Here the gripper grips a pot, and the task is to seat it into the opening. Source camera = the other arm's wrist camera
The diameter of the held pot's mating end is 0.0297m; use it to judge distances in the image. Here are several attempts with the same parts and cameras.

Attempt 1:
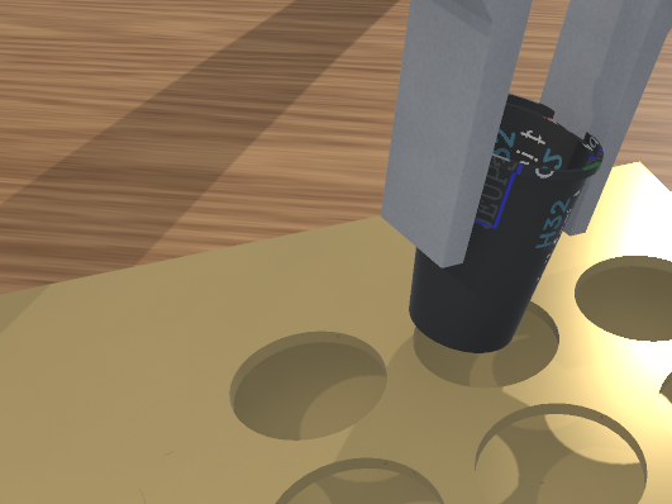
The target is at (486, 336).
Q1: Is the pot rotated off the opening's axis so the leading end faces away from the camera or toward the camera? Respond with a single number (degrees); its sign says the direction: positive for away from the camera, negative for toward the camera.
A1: -5

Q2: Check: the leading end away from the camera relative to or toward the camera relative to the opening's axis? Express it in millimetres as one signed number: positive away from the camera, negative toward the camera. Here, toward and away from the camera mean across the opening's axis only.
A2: +1.1

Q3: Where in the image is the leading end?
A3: (462, 318)

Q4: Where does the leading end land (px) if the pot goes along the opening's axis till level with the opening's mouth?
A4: (463, 334)

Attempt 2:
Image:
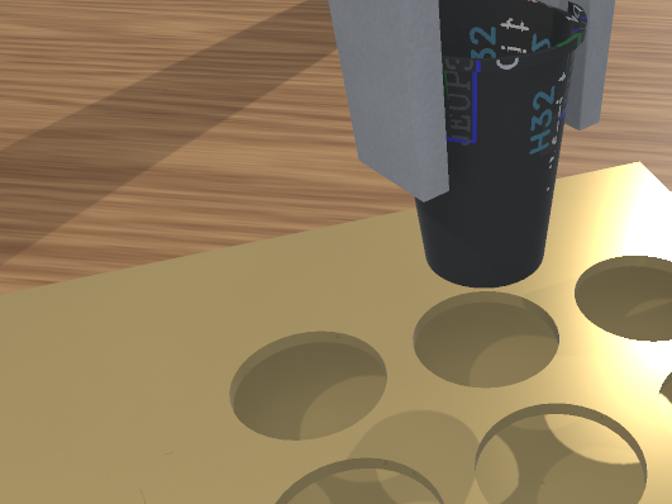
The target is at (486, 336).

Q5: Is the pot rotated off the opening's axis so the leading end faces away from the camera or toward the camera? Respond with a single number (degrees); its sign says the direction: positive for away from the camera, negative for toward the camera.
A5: 0

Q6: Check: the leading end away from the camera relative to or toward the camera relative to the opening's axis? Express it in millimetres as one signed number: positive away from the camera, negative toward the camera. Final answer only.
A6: 0.0

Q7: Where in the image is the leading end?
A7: (484, 251)

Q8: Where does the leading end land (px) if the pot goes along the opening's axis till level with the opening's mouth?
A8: (486, 336)

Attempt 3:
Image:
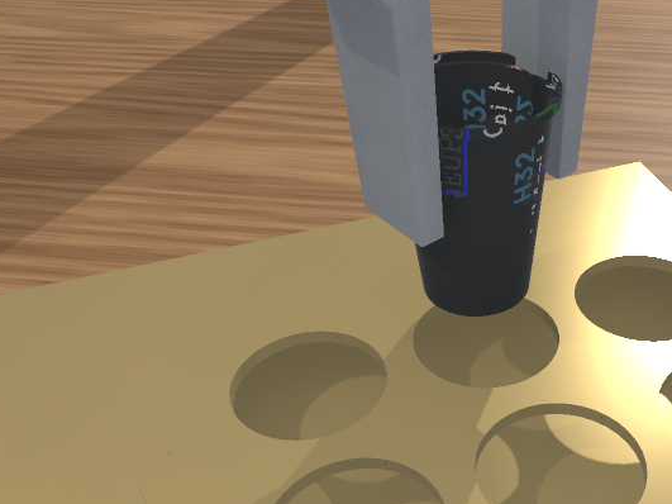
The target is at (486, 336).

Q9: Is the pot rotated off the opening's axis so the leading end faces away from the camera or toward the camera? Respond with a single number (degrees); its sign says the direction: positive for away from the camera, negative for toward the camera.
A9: 0

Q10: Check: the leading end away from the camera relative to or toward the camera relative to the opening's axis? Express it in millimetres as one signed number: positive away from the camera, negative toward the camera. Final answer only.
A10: +12.1

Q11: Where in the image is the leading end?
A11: (476, 282)

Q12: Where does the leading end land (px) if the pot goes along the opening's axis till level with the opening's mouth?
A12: (477, 309)

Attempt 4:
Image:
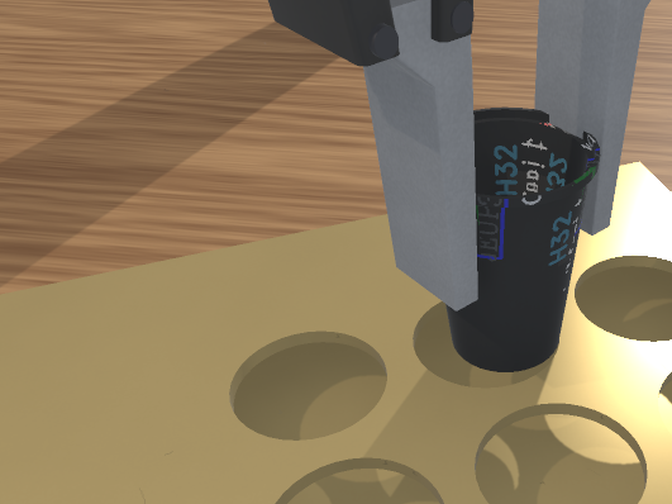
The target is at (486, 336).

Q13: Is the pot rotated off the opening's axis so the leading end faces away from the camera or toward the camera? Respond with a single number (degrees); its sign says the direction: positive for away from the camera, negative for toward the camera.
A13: 0

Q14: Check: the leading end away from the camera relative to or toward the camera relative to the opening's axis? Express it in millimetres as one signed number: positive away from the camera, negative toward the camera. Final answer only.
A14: -1.6

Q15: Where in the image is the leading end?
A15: (505, 335)

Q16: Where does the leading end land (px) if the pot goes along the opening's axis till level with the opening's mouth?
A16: (505, 340)

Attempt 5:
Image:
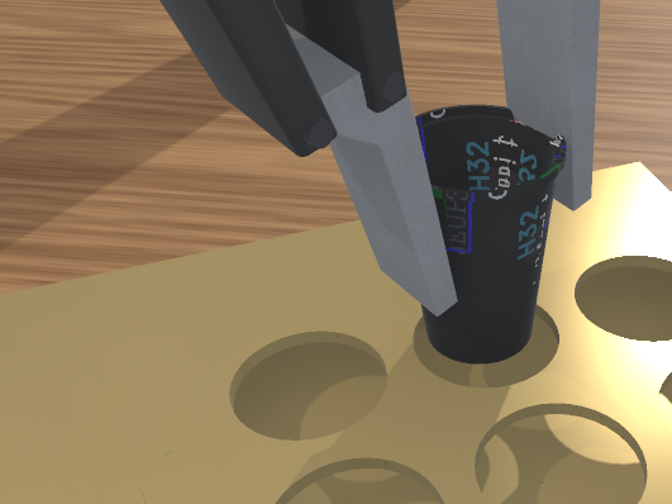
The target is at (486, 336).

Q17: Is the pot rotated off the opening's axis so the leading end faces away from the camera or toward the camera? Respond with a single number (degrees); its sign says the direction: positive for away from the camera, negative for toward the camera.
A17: 0

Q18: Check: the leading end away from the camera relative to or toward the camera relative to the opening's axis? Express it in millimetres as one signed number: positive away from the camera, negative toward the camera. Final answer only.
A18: +3.2

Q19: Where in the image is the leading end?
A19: (479, 328)

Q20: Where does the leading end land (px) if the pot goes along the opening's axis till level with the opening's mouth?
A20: (479, 329)

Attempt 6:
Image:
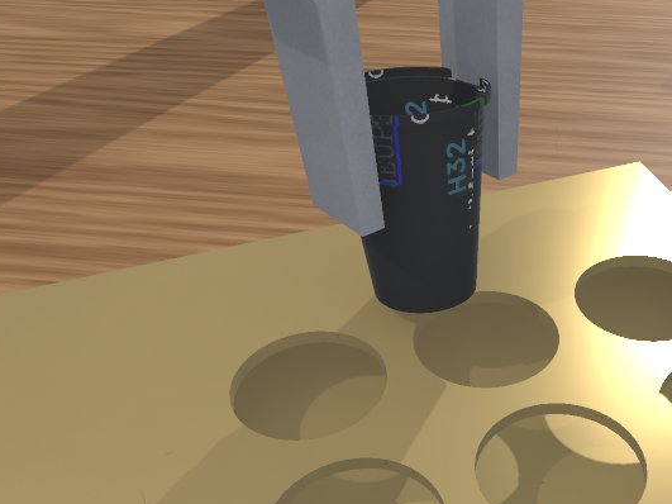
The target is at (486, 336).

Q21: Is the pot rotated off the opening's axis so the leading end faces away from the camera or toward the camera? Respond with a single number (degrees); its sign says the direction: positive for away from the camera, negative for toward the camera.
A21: -8

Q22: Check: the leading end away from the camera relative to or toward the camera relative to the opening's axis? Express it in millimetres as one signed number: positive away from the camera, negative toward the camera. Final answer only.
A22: +18.8

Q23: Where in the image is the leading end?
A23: (425, 286)

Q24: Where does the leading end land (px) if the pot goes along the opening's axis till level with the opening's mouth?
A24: (426, 297)

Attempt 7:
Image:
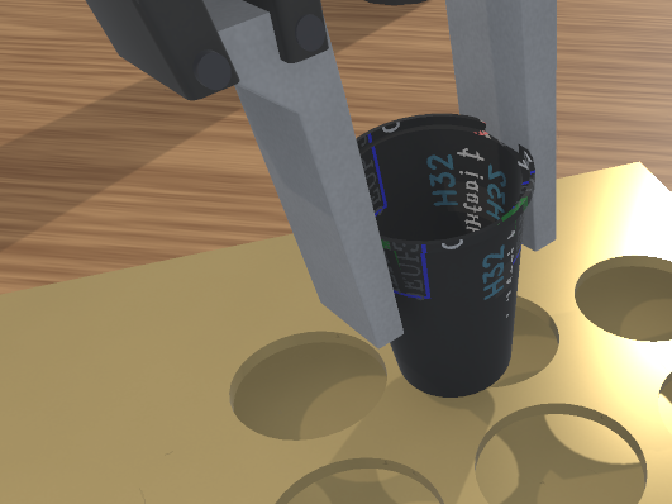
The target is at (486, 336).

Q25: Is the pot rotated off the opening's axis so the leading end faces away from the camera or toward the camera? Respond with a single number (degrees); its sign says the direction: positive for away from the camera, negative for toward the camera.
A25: +7

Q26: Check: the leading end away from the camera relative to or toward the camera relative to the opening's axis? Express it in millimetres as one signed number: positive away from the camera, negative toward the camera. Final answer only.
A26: -14.1

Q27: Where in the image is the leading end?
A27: (454, 352)

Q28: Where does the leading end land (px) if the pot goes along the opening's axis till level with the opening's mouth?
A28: (455, 372)

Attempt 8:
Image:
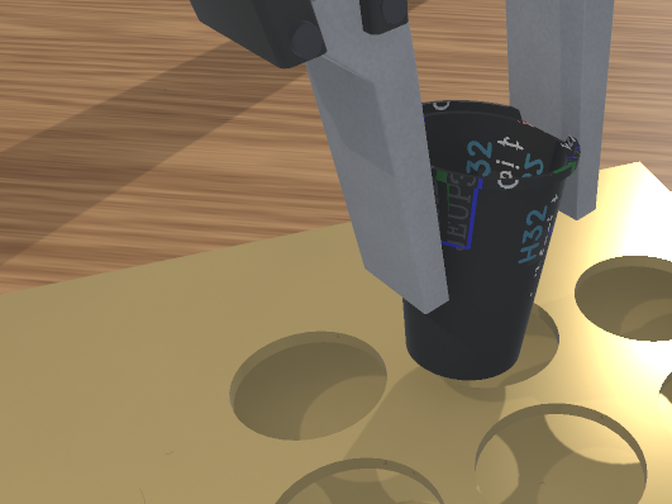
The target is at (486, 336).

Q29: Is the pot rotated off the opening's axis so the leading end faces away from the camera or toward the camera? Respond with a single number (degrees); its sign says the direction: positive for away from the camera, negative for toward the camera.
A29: -5

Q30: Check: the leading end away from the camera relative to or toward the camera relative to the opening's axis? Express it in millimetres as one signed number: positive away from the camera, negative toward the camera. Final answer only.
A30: -12.5

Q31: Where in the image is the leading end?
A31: (463, 344)

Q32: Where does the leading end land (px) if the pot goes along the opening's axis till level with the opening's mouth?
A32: (464, 367)
